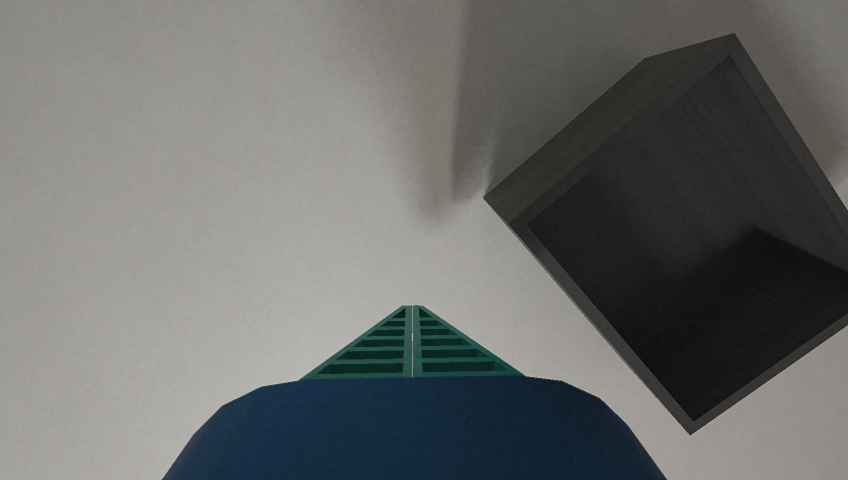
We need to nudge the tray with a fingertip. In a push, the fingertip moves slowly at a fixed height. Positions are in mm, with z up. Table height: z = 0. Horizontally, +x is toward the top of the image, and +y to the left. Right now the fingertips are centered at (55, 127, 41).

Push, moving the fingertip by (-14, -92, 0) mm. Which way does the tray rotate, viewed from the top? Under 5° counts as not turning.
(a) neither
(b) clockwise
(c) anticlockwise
c

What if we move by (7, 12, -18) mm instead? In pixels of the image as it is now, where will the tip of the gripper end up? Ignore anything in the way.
(379, 291)

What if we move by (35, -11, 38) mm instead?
(456, 263)

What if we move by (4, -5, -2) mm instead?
(427, 313)
